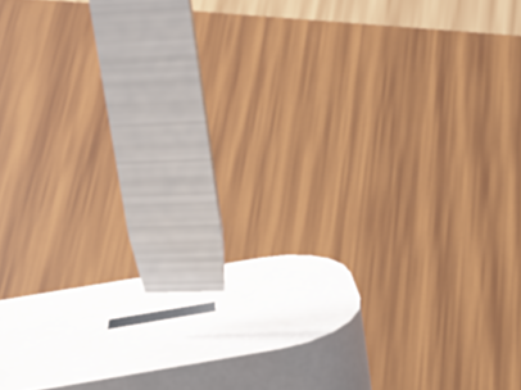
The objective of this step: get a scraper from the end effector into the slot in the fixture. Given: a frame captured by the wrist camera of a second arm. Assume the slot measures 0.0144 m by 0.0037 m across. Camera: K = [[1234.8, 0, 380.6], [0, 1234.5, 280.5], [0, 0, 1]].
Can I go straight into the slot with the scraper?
Not yet. Twist the scraper 18° counterclockwise, as seen from its tail end. Shift the scraper 3.4 mm left and 8.5 mm farther from the camera. Then push it straight in.
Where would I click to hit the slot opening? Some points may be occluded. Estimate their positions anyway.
(162,315)
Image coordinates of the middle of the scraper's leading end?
(184,291)
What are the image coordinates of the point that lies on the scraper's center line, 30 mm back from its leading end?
(148,54)
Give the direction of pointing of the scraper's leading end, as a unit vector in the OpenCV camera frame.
[0.08, 0.92, 0.37]
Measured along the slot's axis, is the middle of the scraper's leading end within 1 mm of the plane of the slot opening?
no
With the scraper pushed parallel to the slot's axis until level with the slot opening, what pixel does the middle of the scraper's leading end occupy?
(193,334)
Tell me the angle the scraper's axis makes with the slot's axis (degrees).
2°
